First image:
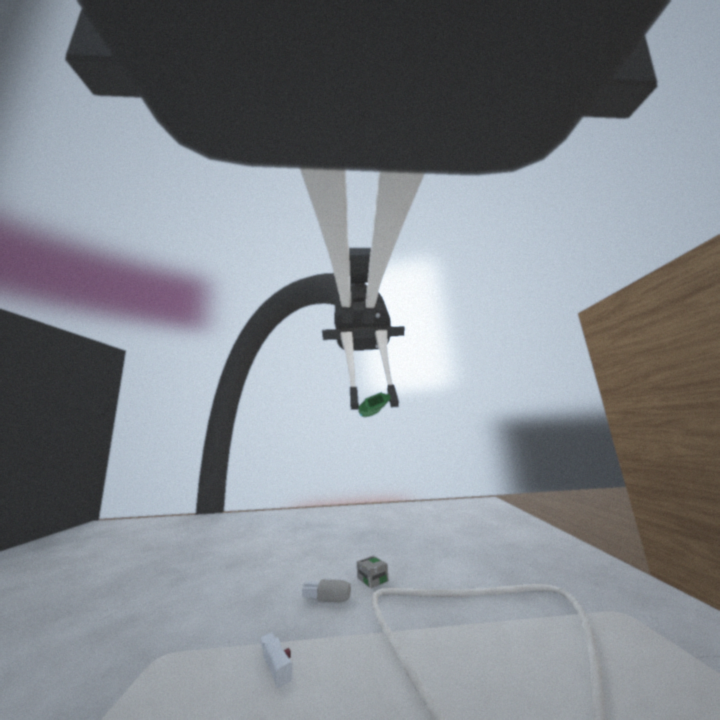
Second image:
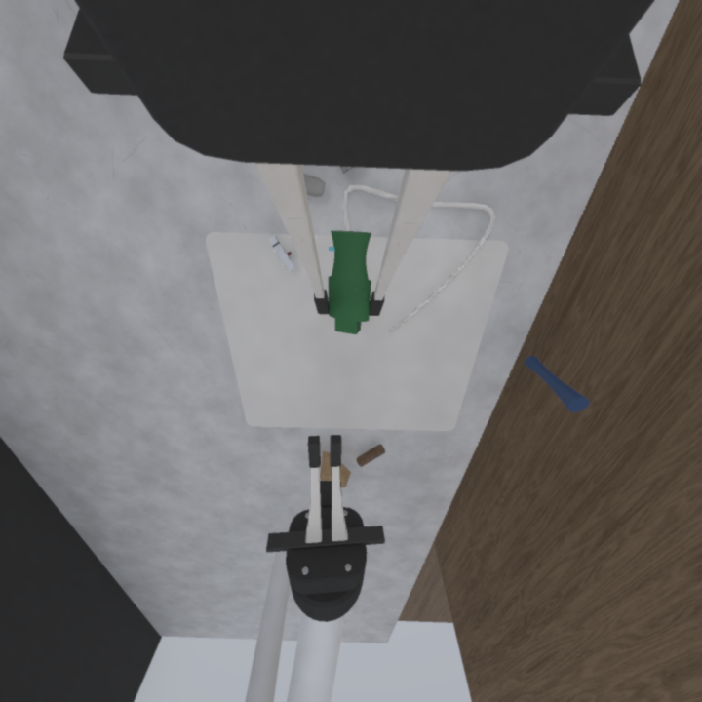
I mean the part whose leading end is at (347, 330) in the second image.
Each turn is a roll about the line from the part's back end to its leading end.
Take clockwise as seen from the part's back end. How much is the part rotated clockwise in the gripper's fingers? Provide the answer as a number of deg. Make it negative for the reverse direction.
19
